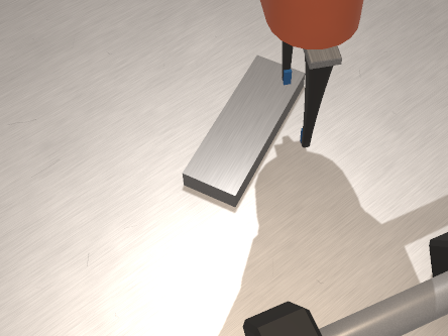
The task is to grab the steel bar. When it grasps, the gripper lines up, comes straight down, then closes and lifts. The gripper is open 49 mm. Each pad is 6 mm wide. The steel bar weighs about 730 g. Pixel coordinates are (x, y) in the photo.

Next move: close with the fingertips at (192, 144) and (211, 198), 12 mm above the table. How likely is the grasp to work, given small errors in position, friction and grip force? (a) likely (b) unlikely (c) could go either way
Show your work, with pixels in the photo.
Way in: clear.
The fingers overlap it by 5 mm from their tips.
They meet a corner or a slope.
That's too steep for friction to hold.
Answer: b
